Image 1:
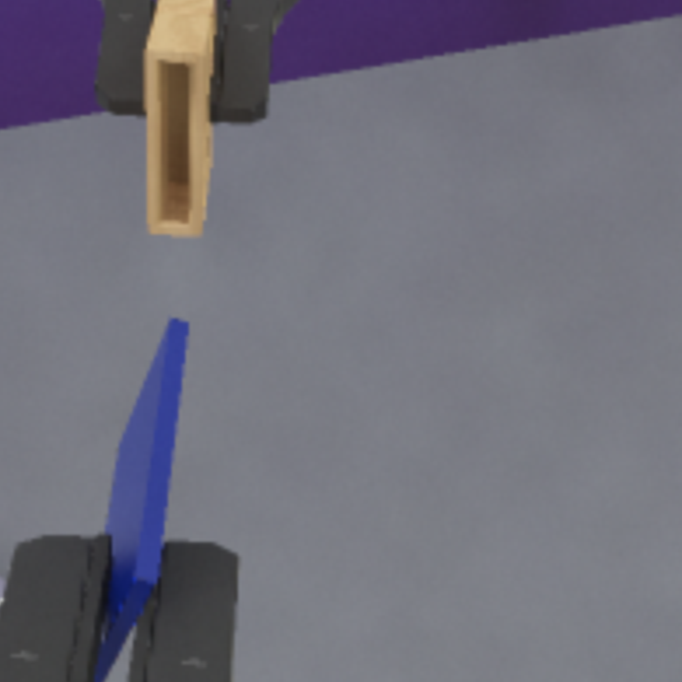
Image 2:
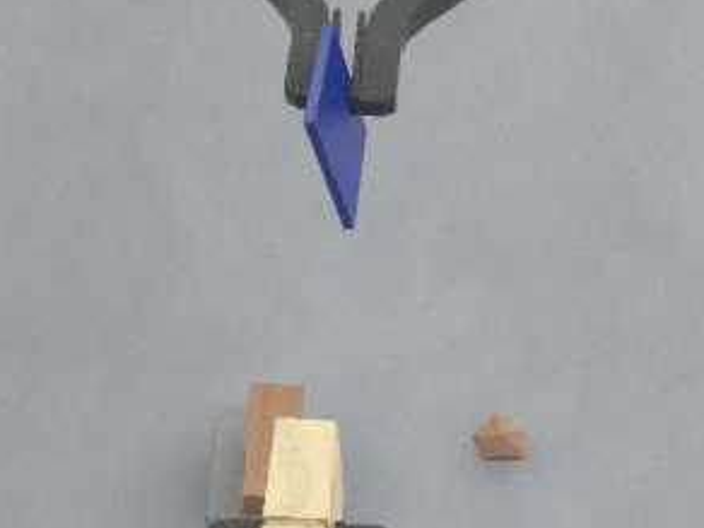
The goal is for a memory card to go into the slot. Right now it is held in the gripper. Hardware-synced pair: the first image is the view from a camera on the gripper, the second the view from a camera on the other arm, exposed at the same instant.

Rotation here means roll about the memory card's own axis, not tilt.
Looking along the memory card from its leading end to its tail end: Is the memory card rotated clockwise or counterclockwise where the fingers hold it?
Counterclockwise
